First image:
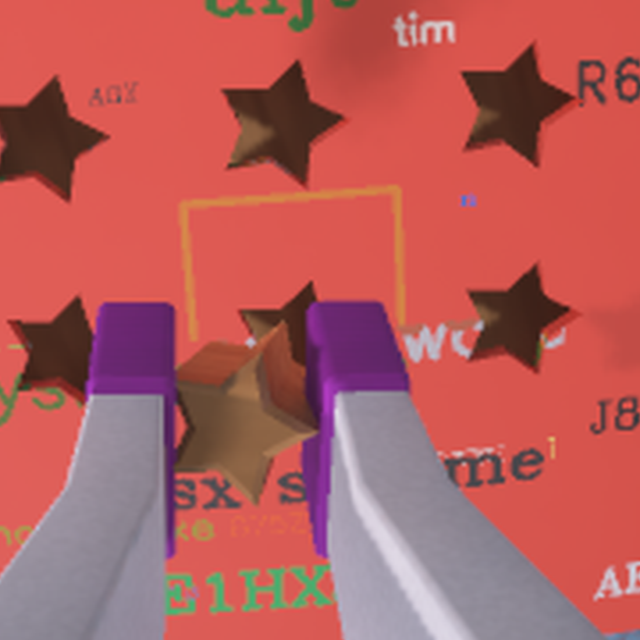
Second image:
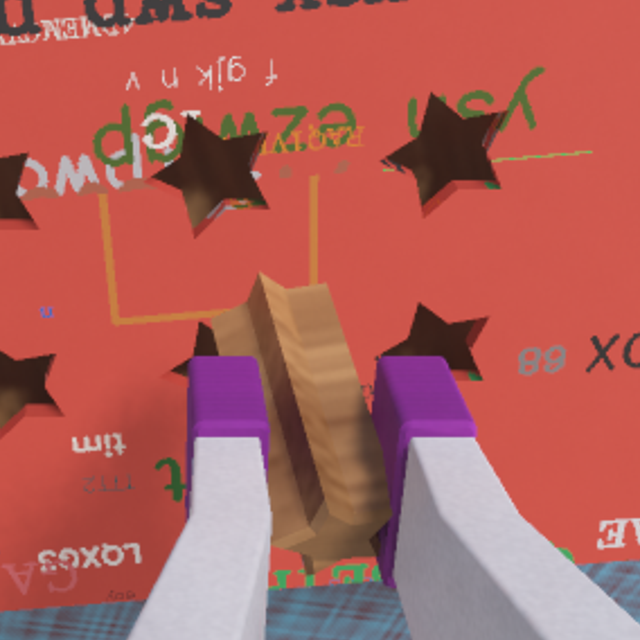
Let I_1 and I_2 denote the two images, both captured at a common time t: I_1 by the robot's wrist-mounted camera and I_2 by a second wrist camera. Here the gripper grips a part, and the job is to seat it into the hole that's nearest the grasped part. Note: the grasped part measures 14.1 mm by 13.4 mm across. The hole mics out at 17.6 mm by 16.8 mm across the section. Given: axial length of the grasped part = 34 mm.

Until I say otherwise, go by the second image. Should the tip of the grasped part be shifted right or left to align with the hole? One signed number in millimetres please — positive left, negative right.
+3.4
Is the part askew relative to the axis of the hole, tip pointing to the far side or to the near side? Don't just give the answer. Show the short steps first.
If it were straight, the part would be seen about 29° from end-on
It's seen about 47° from end-on
Its back end leans 47 - 29 = 18° to the far side, so its tip points to the near side
So: near side
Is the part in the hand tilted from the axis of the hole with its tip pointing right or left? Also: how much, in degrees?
2° left
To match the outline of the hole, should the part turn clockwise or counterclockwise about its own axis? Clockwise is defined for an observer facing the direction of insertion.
counterclockwise
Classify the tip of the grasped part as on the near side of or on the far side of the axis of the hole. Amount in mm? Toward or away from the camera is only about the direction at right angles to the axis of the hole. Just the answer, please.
7.1 mm to the far side
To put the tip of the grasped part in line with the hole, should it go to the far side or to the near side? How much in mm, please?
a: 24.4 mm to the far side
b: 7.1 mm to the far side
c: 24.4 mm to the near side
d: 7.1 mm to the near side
d
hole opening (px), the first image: [293, 341]
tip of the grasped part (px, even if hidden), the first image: [263, 379]
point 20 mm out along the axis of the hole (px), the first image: [302, 405]
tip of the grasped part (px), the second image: [270, 308]
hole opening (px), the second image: [212, 176]
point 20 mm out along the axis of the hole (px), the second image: [225, 242]
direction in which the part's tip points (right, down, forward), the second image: [-0.15, -0.79, 0.60]
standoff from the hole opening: 25.5 mm
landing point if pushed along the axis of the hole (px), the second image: [248, 218]
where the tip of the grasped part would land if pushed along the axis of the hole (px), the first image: [257, 300]
